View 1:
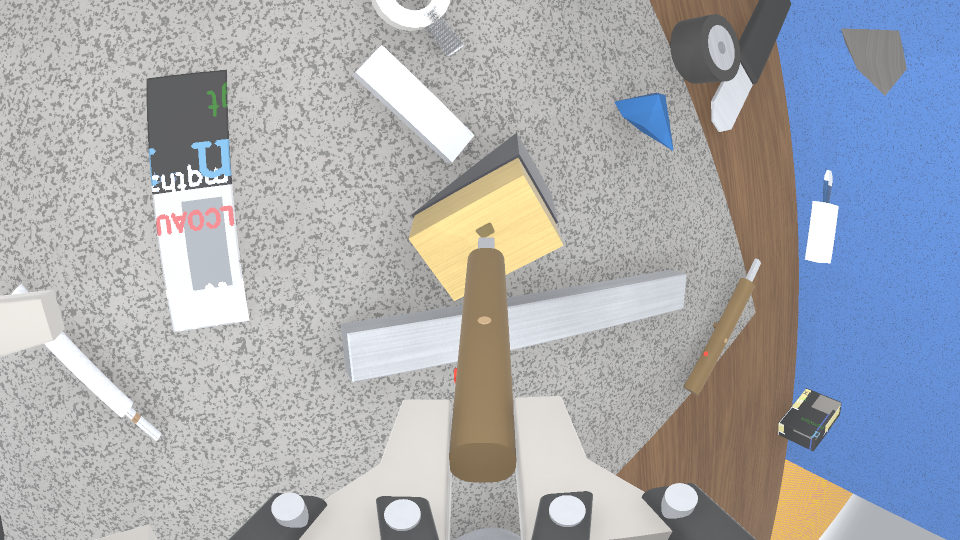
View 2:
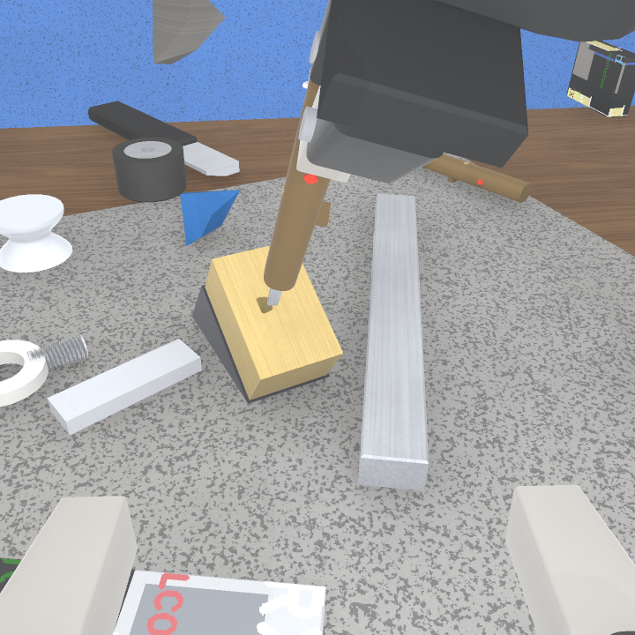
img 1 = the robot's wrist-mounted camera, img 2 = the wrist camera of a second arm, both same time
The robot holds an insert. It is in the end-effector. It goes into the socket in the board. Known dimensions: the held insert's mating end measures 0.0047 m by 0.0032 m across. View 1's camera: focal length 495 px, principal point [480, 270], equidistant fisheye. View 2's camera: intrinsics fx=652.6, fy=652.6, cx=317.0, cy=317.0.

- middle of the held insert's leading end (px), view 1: [486, 241]
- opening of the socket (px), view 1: [485, 231]
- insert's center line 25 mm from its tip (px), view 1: [485, 279]
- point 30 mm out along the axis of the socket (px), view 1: [488, 282]
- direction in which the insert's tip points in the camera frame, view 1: [0.02, -0.43, 0.90]
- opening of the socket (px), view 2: [264, 304]
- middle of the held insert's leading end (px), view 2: [273, 299]
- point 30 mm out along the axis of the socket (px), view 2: [287, 251]
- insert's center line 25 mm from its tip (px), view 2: [285, 256]
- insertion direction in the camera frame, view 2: [-0.26, 0.43, 0.86]
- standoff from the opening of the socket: 3.9 mm
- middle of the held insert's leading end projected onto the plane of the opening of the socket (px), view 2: [270, 305]
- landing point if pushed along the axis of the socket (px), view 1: [486, 236]
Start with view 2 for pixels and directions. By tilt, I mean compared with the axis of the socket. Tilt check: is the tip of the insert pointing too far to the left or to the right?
right
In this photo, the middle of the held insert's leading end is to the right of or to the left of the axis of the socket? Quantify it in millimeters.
1.7 mm right
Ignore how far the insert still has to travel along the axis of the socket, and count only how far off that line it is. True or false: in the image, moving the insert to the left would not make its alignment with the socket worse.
True
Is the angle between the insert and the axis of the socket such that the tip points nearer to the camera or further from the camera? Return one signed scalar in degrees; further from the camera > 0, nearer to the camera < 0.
3
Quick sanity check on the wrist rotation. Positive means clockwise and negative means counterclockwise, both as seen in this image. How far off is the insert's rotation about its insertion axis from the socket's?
30°
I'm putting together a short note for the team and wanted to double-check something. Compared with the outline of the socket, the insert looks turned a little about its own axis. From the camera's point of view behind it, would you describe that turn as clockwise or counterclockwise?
Clockwise
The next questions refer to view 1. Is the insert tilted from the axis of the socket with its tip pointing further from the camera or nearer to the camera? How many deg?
4 deg further
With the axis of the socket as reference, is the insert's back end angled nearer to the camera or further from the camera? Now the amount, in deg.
4 deg nearer
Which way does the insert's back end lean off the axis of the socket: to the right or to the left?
left
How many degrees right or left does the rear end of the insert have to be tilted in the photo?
2° right.
